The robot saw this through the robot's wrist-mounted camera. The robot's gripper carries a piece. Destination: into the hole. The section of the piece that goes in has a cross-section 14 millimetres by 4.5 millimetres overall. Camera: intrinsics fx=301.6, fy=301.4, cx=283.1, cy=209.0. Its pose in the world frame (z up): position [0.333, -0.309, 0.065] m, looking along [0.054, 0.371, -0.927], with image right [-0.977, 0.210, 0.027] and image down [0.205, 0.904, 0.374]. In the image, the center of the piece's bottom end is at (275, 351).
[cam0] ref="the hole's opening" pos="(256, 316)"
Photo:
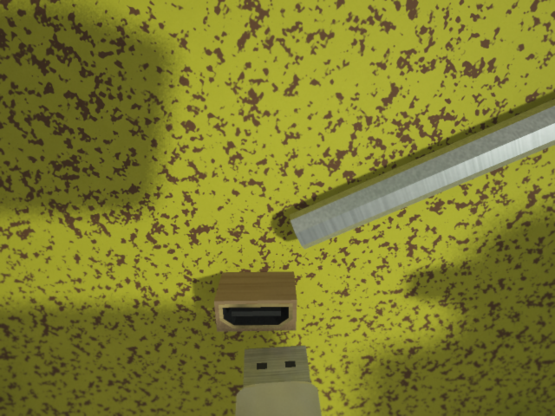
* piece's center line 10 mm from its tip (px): (277, 398)
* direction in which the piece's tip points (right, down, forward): [-0.07, -0.59, 0.80]
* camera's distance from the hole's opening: 7.2 cm
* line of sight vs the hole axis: 42°
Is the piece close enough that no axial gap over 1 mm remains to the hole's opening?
yes
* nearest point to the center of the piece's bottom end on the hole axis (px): (255, 318)
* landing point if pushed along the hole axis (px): (275, 348)
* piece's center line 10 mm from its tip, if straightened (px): (275, 391)
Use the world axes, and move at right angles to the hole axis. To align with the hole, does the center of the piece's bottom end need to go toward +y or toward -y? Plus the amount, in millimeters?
-y, 10.4 mm
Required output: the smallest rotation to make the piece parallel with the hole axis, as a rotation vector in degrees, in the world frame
[15, -1, 0]
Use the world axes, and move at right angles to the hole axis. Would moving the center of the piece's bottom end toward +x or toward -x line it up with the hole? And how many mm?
+x, 2.1 mm
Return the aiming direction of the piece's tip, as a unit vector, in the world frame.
[-0.01, -0.25, -0.97]
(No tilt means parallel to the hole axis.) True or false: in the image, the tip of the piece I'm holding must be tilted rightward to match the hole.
True
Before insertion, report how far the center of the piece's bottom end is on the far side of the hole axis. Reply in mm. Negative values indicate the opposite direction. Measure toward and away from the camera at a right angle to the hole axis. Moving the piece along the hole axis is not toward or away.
9.5
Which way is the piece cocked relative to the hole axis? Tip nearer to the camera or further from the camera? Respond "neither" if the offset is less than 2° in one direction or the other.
nearer
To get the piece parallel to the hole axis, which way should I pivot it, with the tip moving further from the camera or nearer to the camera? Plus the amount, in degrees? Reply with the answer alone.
further, 14°
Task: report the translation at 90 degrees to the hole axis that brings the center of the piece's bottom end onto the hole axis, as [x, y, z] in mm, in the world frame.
[2.1, -10.4, 0.0]
